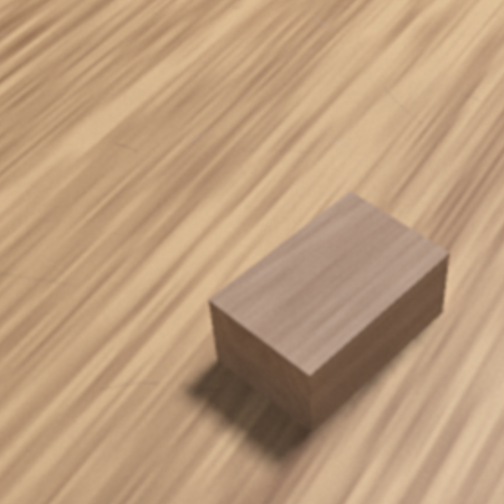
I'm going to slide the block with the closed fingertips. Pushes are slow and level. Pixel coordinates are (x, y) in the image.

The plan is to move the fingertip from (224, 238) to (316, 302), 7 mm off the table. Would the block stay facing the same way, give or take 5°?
Yes.
